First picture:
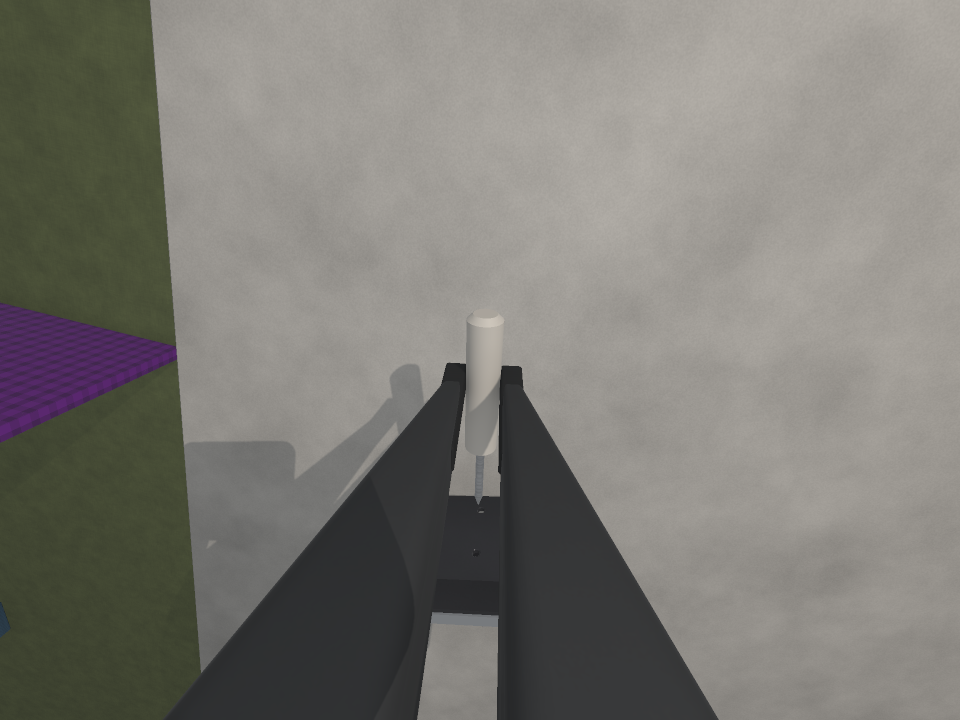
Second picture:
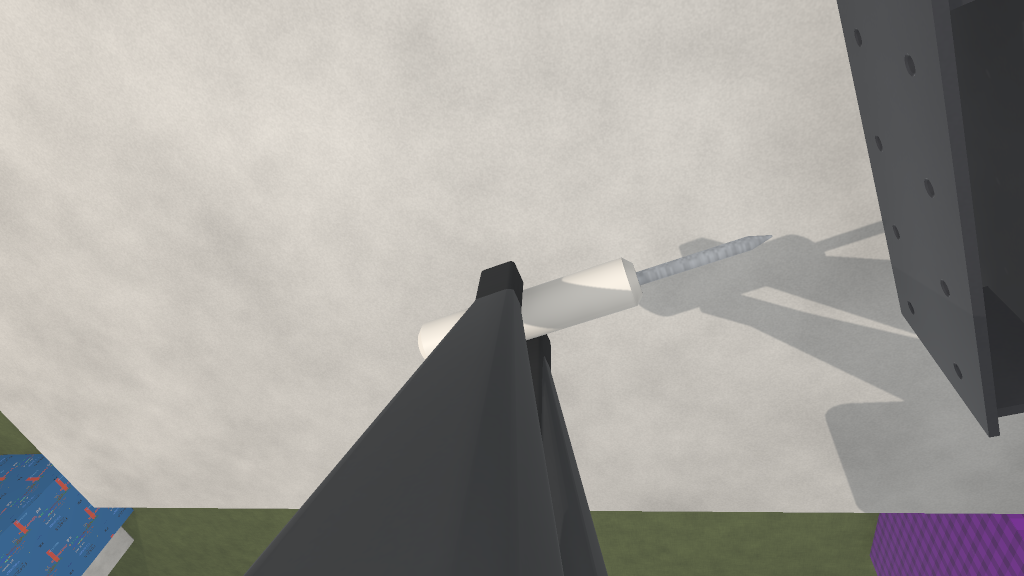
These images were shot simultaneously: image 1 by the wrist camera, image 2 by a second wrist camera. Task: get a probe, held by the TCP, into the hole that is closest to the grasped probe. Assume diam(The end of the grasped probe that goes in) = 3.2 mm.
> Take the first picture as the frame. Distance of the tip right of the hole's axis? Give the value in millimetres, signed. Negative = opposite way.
2

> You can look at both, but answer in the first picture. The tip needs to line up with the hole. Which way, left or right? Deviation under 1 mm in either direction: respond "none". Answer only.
left

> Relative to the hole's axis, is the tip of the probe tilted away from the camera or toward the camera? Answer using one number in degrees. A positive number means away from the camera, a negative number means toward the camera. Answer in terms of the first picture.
7.9

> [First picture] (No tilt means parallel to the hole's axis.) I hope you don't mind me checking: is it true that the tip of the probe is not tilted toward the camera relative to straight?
Yes

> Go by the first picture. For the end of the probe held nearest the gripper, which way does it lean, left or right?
right

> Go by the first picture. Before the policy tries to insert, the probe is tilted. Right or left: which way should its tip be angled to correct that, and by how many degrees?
Right, 4.1 degrees

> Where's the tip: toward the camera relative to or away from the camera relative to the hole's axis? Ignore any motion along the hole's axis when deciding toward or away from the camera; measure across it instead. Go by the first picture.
toward

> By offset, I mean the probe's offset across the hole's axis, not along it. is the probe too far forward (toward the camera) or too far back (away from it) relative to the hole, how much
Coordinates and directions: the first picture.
too far forward, 3 mm
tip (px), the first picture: (478, 503)
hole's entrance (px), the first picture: (476, 552)
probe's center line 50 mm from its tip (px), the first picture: (482, 405)
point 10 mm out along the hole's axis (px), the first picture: (474, 535)
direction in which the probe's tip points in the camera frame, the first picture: [-0.03, 0.87, 0.49]
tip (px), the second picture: (772, 235)
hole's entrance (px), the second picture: (929, 188)
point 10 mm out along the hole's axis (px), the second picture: (874, 206)
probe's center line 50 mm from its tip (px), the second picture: (555, 305)
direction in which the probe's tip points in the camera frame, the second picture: [0.92, -0.31, -0.23]
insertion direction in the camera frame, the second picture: [0.87, -0.31, -0.37]
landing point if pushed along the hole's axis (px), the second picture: (934, 182)
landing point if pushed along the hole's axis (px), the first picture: (481, 558)

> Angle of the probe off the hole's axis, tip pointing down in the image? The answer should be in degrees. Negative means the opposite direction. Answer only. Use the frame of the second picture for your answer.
0.6
